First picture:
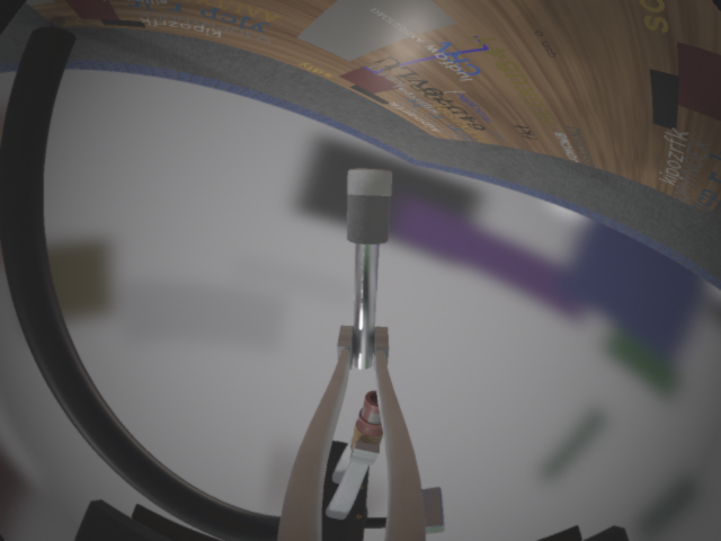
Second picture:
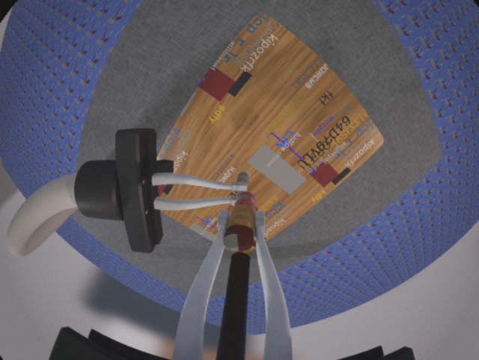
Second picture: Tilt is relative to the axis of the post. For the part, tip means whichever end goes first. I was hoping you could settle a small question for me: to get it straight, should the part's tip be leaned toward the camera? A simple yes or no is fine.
No

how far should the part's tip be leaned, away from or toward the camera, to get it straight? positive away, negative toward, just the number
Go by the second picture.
+8.7°

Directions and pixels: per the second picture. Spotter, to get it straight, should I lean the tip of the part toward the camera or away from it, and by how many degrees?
Away from the camera, 8.7°

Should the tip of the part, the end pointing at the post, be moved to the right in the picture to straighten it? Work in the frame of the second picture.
No

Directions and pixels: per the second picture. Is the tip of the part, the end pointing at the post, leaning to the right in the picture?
Yes

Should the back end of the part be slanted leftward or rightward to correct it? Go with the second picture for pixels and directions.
It should be slanted rightward.

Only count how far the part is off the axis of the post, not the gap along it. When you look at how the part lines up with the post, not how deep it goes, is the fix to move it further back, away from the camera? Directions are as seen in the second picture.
Yes

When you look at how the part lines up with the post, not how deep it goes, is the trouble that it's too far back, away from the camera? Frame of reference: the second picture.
No

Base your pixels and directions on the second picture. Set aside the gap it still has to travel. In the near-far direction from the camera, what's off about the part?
It's too near the camera.

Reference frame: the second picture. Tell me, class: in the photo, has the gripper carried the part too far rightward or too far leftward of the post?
It has carried it too far rightward.

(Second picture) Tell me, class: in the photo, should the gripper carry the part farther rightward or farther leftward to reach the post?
It should carry it farther leftward.

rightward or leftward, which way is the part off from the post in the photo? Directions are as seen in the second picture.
rightward
